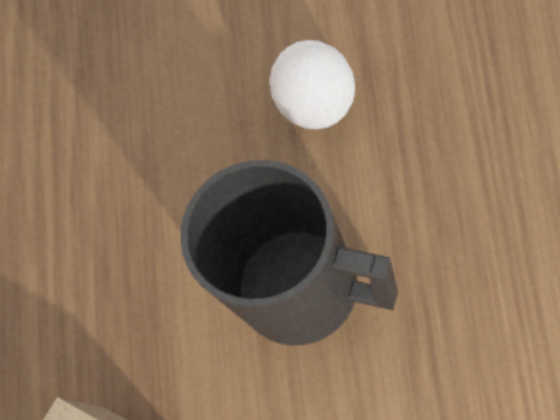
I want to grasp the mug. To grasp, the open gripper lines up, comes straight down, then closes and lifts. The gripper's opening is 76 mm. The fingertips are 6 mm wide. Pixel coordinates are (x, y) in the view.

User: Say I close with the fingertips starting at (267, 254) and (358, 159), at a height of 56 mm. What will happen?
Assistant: It's held firmly, and lifts cleanly.
